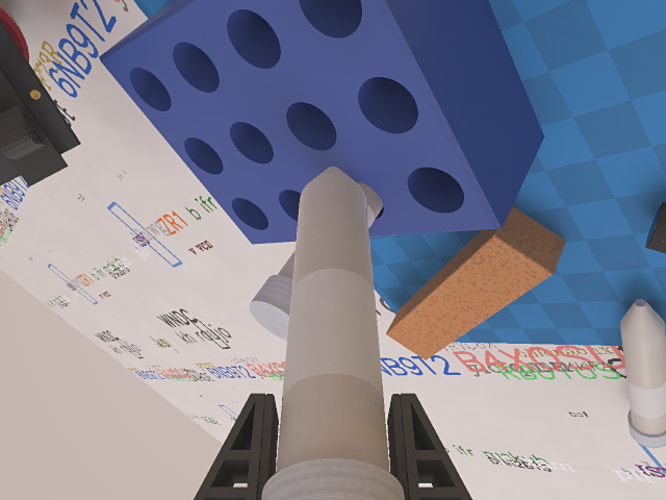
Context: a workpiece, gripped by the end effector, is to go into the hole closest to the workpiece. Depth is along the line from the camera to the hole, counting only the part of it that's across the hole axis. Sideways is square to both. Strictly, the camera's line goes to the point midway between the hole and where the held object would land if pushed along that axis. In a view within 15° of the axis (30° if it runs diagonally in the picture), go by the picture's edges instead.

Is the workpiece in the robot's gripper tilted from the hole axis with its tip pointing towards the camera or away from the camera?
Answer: Away
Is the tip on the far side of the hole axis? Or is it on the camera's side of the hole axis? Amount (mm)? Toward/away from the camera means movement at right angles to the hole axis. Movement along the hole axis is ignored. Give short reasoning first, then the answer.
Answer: Tip at (333, 173), hole at (387, 106)
Gap along the axis ≈ 35.2 mm
Pushed straight in, it lands at (379, 111)
Its miss has a component of 8.9 px away from the camera
Scale that way ≈ 2.04 px/mm
Offset = 8.9 / 2.04 = 4.4 mm
Answer: Far side, 4.4 mm
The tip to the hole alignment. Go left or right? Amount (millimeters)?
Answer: Right, 1.3 mm
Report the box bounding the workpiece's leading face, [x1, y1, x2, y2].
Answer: [325, 166, 340, 179]
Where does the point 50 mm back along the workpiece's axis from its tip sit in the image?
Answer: (333, 269)
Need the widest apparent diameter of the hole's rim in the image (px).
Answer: 66 px
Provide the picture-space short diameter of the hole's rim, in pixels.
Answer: 49 px
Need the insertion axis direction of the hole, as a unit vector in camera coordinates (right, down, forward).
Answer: [0.48, -0.71, 0.52]
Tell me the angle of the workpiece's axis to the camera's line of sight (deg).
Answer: 30°
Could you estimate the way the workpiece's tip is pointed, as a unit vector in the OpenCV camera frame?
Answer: [0.00, -0.61, 0.79]
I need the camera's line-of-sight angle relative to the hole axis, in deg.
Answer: 44°
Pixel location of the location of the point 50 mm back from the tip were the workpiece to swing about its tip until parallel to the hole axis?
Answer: (249, 285)
